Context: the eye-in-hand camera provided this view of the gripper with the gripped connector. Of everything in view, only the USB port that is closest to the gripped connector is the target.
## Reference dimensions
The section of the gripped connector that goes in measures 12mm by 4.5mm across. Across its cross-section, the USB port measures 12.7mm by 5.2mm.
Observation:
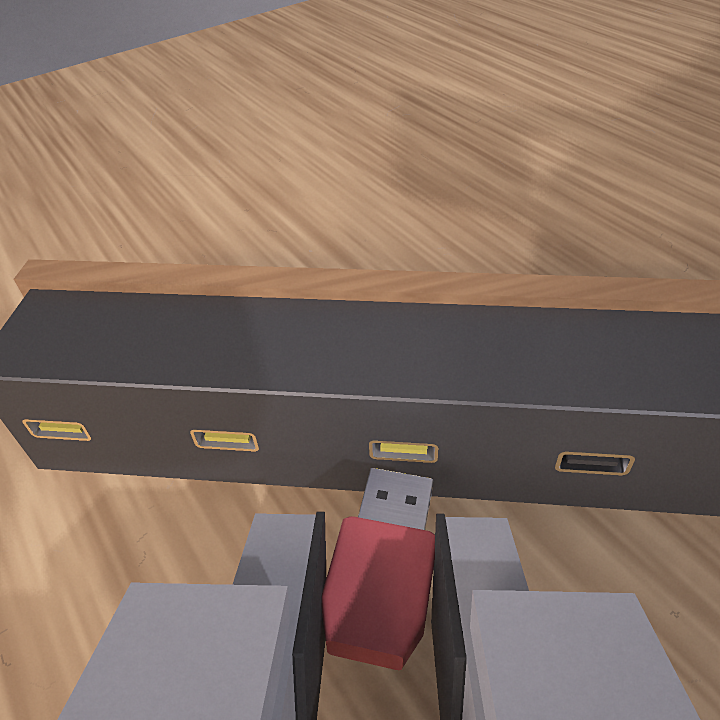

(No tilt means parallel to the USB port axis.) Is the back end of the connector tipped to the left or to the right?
left
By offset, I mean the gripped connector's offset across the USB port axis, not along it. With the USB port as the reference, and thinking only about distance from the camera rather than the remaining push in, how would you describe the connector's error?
Closer to the camera than the target
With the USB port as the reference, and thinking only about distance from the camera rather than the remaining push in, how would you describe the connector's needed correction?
Further from the camera
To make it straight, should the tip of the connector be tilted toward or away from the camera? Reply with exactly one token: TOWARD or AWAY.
TOWARD
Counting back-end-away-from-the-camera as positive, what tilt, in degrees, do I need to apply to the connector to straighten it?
3 degrees
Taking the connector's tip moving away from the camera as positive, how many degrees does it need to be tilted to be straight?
-3°
